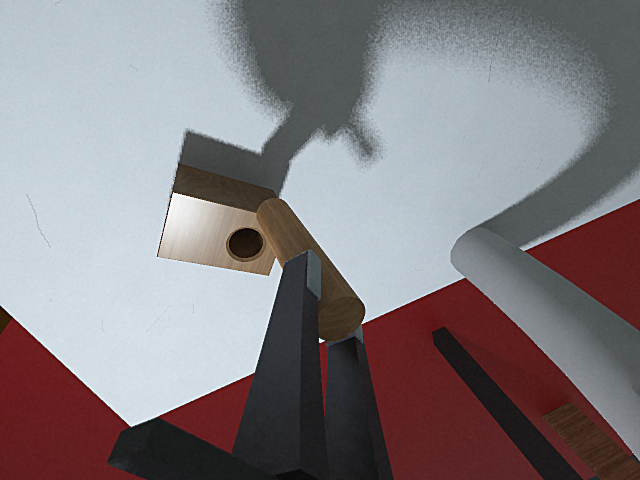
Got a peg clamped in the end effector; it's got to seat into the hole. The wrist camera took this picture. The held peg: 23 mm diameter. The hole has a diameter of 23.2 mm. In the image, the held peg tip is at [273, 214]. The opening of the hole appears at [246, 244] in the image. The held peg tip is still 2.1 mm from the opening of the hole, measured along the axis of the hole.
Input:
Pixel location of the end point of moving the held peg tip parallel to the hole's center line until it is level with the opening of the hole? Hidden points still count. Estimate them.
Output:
[272, 212]
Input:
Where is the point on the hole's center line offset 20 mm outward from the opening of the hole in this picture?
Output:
[250, 259]
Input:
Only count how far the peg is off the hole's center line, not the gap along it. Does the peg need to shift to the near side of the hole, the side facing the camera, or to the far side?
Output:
far
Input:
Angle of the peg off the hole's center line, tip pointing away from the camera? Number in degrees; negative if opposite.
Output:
-3
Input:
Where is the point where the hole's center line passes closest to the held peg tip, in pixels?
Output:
[246, 246]
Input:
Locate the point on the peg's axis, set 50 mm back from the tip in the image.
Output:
[297, 251]
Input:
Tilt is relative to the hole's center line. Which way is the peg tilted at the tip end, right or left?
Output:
Left
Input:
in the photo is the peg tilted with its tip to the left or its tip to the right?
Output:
left
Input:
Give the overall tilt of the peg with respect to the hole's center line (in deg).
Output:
5°
